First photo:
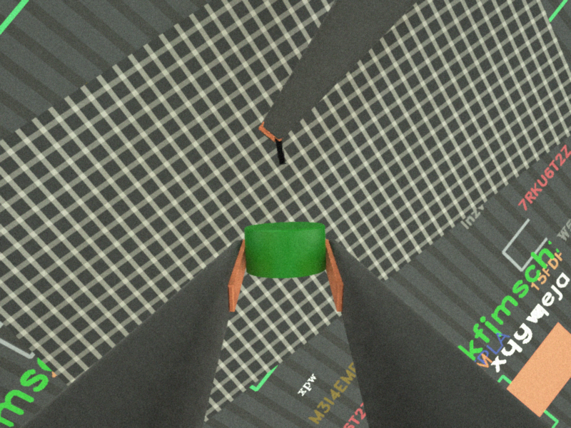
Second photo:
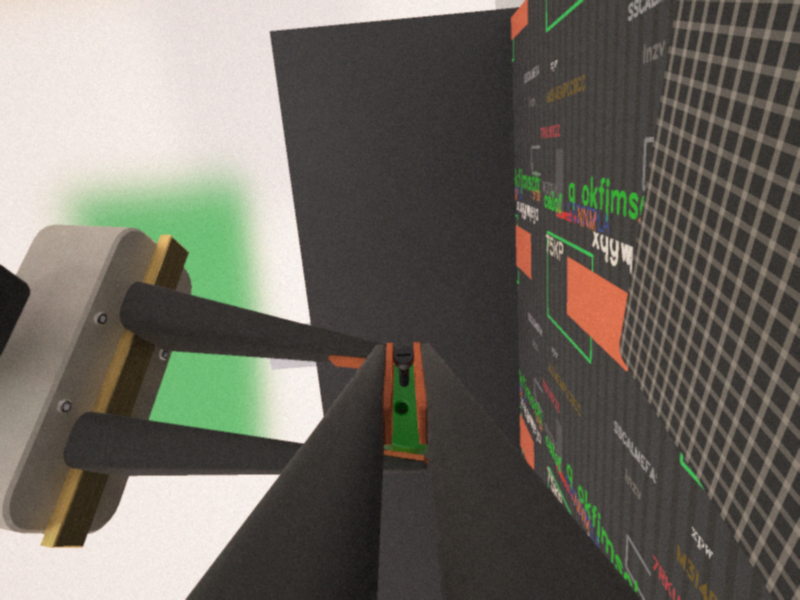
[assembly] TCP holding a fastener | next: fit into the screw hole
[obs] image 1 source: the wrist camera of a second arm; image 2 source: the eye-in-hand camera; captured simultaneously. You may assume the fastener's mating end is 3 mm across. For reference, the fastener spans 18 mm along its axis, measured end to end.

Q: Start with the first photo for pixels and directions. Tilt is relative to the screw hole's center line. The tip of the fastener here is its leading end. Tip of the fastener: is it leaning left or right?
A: Right.
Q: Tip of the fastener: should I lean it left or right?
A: Left.
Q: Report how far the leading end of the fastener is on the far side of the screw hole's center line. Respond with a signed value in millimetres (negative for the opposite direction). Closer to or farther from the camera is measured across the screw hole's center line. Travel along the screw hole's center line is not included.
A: -0.1
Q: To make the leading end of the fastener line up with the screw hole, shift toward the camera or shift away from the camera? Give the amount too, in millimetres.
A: 0.1 mm away
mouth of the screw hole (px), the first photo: [290, 226]
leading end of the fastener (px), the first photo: [282, 164]
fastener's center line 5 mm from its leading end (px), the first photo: [280, 150]
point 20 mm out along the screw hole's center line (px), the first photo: [288, 170]
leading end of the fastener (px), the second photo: [404, 382]
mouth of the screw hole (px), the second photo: [402, 407]
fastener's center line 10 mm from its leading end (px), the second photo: [403, 367]
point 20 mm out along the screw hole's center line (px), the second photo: [403, 391]
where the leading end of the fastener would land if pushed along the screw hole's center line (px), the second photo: [402, 402]
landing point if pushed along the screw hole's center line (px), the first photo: [284, 226]
